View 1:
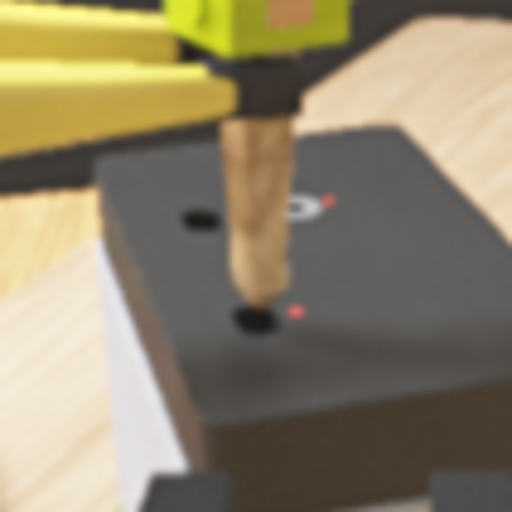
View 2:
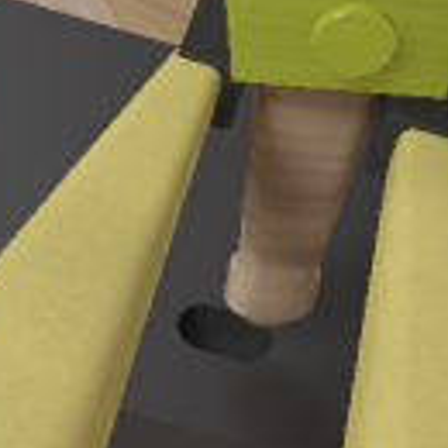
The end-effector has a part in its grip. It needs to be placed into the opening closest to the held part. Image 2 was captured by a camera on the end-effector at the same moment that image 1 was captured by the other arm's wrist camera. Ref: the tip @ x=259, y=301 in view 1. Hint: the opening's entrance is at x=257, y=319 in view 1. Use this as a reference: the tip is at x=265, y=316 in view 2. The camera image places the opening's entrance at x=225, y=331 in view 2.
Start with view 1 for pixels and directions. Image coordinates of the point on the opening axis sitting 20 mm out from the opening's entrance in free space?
x=251, y=211
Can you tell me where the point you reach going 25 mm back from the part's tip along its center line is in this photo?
x=257, y=160
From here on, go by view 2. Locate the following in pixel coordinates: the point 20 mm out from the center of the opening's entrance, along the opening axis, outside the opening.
x=250, y=229
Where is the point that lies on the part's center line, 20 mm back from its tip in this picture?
x=289, y=204
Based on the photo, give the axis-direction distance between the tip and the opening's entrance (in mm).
5
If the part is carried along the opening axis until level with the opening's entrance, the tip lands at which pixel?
x=258, y=342
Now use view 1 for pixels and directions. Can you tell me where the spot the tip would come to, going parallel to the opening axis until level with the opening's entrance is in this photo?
x=261, y=330
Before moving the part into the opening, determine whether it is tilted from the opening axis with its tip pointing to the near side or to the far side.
near side
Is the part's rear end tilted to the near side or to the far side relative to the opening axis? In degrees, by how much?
2° to the far side
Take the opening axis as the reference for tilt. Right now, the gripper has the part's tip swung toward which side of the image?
Left
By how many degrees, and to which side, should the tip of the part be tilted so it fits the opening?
2° to the right
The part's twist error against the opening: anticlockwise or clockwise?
The twist error is anticlockwise.
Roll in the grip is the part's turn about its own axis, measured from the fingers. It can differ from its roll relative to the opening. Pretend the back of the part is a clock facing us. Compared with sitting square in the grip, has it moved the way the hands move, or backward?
It has moved backward, 14°.
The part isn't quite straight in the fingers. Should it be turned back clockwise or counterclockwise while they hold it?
It should be turned back clockwise, 14 degrees.
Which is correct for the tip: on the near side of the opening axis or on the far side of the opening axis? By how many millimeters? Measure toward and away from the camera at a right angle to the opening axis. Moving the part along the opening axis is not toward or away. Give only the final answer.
5 mm to the near side
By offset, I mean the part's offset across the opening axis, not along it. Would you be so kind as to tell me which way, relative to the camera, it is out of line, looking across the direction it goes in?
Toward the camera
